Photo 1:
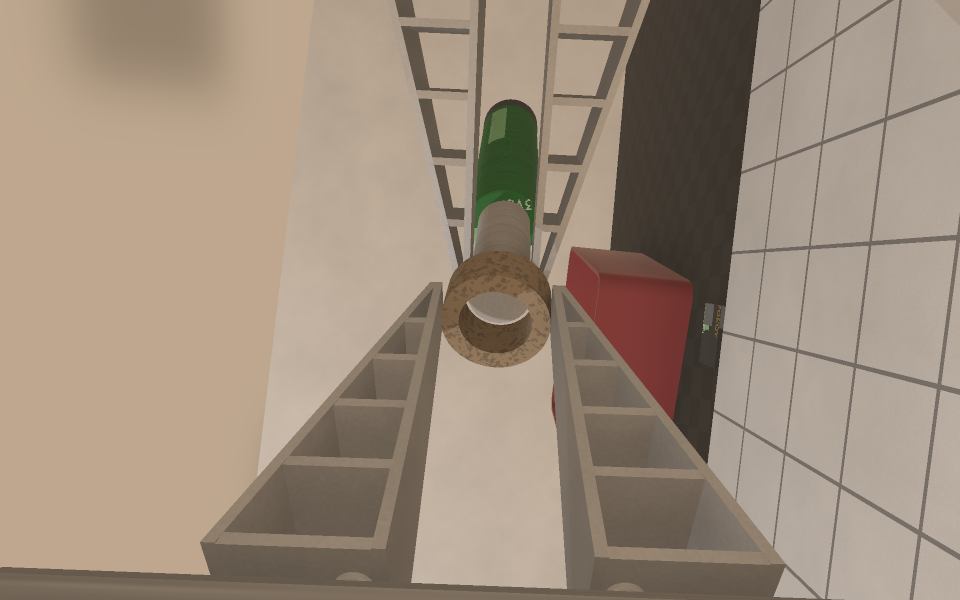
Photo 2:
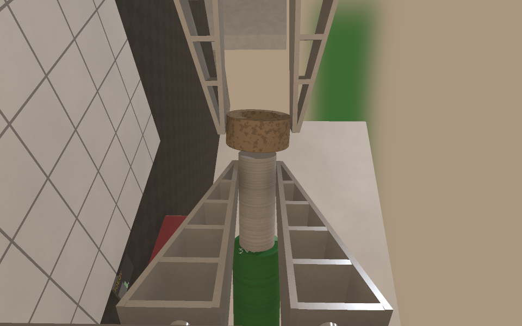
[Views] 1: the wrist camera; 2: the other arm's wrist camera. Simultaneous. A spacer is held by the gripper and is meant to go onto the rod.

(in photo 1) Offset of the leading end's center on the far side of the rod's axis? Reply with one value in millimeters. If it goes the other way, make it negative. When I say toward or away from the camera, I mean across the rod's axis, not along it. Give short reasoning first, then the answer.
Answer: Photo 1: leading end at (499, 296), rod at (499, 296)
Photo 2: leading end at (257, 144), rod at (257, 153)
Let g be the gap along the axis, d the offset away from photo 1's camera, and s the offset to the right in photo 1
s ≈ -0.1 mm
In photo 1 it looks -0.2 mm out along the axis: 0.53 g + 0.85 d = -0.2
In photo 2 it looks 4.0 mm out along the axis: 0.96 g + 0.28 d = 4.0
Solving: g = 5.2 mm, d = -3.5 mm
Final answer: -3.5

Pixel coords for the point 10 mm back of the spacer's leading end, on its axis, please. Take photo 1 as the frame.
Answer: (496, 317)

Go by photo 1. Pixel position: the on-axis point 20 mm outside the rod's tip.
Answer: (496, 339)

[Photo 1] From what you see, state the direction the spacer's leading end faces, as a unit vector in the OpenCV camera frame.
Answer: [0.10, -0.53, 0.84]

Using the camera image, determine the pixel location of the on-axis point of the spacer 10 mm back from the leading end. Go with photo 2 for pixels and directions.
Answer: (258, 121)

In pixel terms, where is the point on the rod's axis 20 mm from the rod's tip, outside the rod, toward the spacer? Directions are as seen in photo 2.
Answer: (257, 109)

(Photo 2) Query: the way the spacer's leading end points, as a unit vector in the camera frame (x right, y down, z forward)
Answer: [-0.05, 0.95, 0.30]

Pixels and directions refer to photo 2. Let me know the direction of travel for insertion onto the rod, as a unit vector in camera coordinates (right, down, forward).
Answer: [-0.01, 0.95, 0.31]

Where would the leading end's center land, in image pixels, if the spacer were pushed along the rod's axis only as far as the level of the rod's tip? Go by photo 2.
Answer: (257, 155)

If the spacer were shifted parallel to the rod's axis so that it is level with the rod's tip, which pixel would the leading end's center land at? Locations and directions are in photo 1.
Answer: (499, 286)

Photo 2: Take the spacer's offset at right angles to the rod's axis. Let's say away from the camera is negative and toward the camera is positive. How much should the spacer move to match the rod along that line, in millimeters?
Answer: -3.5 mm

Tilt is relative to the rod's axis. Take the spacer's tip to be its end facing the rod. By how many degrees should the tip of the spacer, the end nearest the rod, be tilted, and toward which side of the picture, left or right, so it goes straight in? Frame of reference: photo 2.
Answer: 2° to the right
